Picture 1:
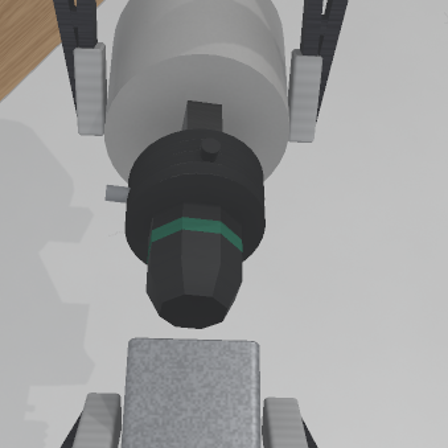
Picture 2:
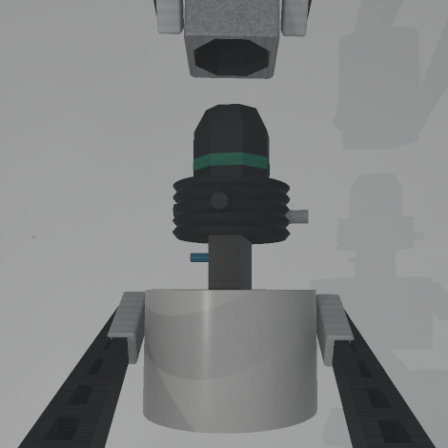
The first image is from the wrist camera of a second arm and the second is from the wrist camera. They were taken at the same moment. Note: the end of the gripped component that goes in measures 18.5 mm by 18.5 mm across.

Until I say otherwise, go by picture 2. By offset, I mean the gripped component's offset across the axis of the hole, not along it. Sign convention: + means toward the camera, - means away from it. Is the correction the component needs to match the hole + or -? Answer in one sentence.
The correction is +.
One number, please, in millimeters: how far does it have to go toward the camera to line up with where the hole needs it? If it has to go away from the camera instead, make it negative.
+4 mm
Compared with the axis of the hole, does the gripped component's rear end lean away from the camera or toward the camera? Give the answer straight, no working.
Away
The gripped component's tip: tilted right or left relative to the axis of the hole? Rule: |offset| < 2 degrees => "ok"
ok
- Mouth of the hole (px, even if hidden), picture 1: (193, 363)
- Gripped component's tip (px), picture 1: (193, 312)
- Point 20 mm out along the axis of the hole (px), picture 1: (196, 269)
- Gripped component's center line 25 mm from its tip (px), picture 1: (195, 211)
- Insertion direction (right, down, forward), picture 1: [-0.02, 0.90, -0.44]
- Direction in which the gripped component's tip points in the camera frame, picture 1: [-0.01, 0.87, -0.50]
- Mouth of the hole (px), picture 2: (231, 58)
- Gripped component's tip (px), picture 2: (232, 112)
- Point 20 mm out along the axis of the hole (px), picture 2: (230, 133)
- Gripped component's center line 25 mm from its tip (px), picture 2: (232, 208)
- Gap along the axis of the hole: 13 mm
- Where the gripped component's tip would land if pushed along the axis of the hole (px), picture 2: (233, 66)
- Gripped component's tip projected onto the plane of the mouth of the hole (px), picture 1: (191, 372)
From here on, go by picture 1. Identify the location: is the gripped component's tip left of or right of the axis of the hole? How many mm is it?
0 mm
